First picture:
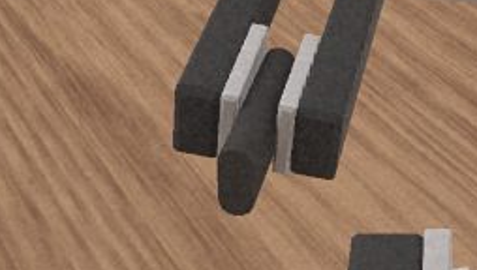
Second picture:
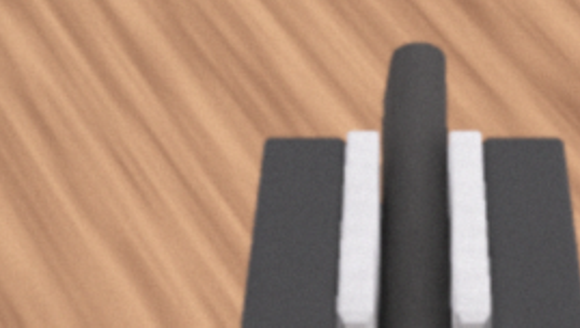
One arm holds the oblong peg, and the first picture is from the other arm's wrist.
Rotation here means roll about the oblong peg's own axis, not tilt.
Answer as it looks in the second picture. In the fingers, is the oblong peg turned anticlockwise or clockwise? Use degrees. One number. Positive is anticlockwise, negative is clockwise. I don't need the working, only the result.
-7.6
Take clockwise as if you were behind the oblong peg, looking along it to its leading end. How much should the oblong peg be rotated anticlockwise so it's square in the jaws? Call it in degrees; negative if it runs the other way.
7.6
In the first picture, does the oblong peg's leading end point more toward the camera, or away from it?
Toward
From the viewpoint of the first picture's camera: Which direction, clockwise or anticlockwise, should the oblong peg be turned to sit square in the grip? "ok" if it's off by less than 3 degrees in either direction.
Clockwise
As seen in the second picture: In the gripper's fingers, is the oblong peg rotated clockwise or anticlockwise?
Clockwise
